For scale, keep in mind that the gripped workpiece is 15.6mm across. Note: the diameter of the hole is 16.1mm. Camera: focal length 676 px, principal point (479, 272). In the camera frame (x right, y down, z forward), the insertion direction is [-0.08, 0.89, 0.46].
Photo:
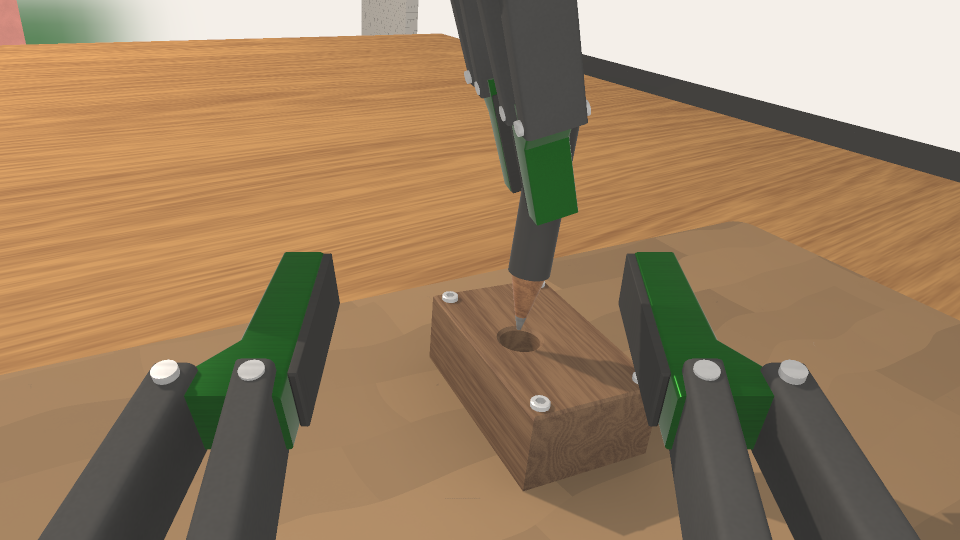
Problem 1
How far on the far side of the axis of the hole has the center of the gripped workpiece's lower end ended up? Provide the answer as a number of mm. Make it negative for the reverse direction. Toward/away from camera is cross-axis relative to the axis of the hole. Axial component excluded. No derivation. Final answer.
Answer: -4.7

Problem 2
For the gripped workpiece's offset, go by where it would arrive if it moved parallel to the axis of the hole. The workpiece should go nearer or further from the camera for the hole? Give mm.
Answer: Further, 4.7 mm.

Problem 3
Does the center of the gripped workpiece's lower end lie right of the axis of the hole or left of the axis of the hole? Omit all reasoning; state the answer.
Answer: left

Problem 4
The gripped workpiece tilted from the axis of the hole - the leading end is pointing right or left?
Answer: left

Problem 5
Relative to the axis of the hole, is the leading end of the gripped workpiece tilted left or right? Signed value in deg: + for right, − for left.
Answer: -3

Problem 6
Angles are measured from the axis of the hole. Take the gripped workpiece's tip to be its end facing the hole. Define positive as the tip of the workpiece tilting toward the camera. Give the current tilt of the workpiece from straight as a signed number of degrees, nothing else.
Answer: 3

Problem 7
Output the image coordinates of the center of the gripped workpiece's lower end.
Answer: (518, 329)

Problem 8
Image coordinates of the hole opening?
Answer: (520, 338)

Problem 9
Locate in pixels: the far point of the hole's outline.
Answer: (521, 327)

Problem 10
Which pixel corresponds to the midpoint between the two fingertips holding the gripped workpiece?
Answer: (539, 196)

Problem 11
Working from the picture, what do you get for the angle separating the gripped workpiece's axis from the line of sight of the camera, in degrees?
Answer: 62°

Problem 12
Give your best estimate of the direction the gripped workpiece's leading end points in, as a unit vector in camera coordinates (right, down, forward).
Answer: [-0.14, 0.90, 0.41]

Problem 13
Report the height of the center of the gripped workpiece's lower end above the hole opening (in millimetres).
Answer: 7.1 mm
